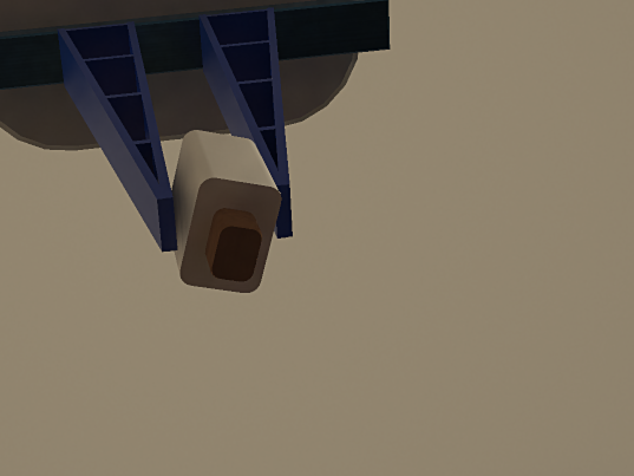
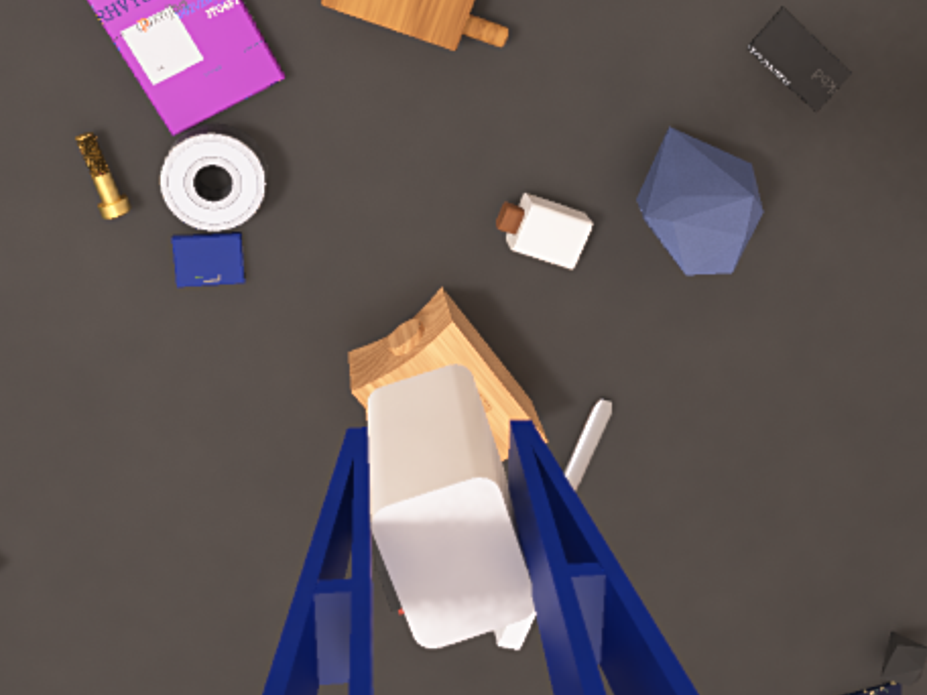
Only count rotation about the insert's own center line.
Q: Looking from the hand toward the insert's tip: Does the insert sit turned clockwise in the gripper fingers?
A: No
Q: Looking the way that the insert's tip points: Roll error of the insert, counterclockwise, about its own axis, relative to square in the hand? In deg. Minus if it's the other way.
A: +17
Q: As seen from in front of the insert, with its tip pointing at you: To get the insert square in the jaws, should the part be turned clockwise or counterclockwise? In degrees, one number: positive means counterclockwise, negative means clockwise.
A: +17
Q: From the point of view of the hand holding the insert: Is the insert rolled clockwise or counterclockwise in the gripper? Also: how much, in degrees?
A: 17 deg counterclockwise
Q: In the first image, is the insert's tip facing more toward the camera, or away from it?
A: Toward
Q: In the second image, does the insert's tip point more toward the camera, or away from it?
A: Away
